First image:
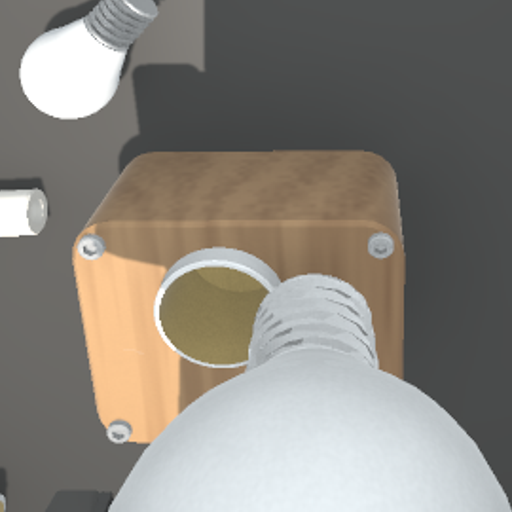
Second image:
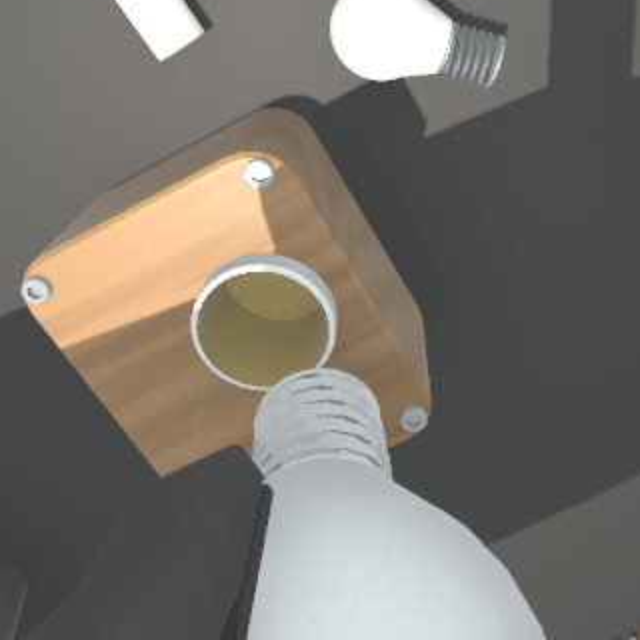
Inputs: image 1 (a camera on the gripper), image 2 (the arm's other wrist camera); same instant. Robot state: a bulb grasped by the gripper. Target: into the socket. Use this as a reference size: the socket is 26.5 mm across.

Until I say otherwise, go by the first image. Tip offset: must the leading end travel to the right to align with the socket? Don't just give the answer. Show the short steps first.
Leading end at (313, 324), socket at (218, 317)
Gap along the axis ≈ 3.5 mm
Pushed straight in, it lands at (314, 313)
Its miss has a component of 93.0 px to the right
Scale that way ≈ 4.53 px/mm
Offset = 93.0 / 4.53 = 20.5 mm
Answer: No
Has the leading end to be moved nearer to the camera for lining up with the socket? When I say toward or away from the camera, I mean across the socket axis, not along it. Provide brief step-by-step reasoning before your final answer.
The first image: leading end at (313, 324), socket at (218, 317)
The second image: leading end at (318, 418), socket at (262, 330)
Let g be the gap along the axis, d the offset away from the first image's camera, and s the offset to the right in the first image
s ≈ 20.5 mm
In the first image it looks -3.1 mm out along the axis: 0.65 g + 0.76 d - 0.07 s = -3.1
In the second image it looks 15.5 mm across the axis (right is positive): -0.84 d + 0.55 s = 15.5
Solving: g = 3.3 mm, d = -5.0 mm
Answer: No
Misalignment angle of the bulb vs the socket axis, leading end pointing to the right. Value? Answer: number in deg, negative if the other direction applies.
-2
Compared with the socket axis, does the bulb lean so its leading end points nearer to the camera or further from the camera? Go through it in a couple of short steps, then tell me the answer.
If it were straight, the bulb would be seen about 40° from end-on
It's seen about 34° from end-on
Its tail end leans 40 - 34 = 6° nearer to the camera, so its leading end points further from the camera
Answer: Further
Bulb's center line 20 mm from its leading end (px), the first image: (312, 388)
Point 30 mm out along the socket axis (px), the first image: (186, 430)
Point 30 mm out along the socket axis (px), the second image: (234, 432)
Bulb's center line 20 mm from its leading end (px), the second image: (322, 493)
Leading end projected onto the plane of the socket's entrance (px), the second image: (319, 407)
